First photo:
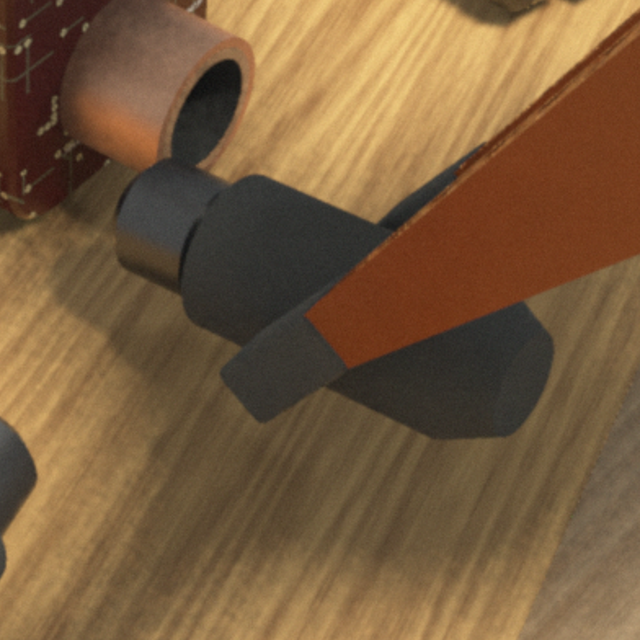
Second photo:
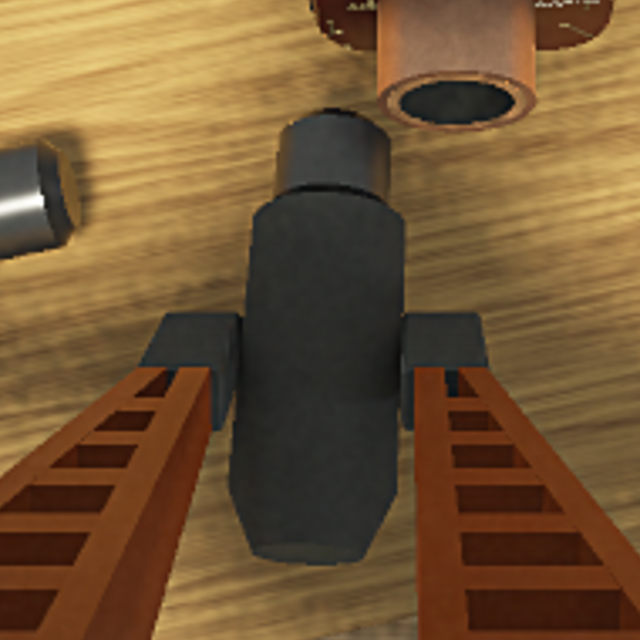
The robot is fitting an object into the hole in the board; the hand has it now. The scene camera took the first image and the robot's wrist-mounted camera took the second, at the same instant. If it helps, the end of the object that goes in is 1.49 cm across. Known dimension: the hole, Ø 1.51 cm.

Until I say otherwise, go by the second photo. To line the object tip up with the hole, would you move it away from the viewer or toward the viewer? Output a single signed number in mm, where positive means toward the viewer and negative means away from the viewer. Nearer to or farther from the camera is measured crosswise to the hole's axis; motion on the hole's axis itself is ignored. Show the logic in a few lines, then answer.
The second photo: tip at (336, 127), hole at (456, 103)
The first photo: tip at (139, 208), hole at (206, 114)
Let g be the gap along the axis, d the offset away from the second photo's camera, and s the offset to the right in the second photo
s ≈ -15.7 mm
In the second photo it looks 3.0 mm out along the axis: 0.92 g + 0.39 d + 0.02 s = 3.0
In the first photo it looks 13.8 mm across the axis (down is positive): 0.73 d - 0.68 s = 13.8
Solving: g = 1.8 mm, d = 4.3 mm
Answer: 4.3
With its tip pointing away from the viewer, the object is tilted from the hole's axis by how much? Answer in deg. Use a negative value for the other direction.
6
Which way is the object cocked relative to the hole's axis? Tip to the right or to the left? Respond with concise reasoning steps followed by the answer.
Tip at (336, 127)
50 mm back along its center line: (310, 515)
If it were straight, that would be at (325, 523)
The difference has a component of 13.0 px to the left
At about 8.67 px/mm, that's 13.0 / 8.67 = 1.5 mm
Its rear end leans asin(1.5 / 50) = 2° that way, so its tip points to the right
Answer: right
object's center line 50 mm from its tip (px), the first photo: (491, 369)
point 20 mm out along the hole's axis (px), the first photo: (340, 182)
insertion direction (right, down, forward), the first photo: [-0.82, -0.44, 0.37]
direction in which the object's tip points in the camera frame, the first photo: [-0.80, -0.38, 0.46]
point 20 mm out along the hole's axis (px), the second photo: (458, 252)
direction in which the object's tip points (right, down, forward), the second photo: [0.03, -0.87, 0.49]
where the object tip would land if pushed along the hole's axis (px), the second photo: (336, 114)
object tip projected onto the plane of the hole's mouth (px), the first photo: (127, 202)
